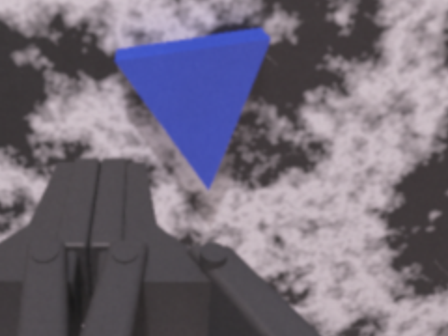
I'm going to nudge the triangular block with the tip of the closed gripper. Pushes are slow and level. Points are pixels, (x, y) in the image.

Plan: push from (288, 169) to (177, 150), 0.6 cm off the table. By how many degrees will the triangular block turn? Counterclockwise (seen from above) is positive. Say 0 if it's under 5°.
-38
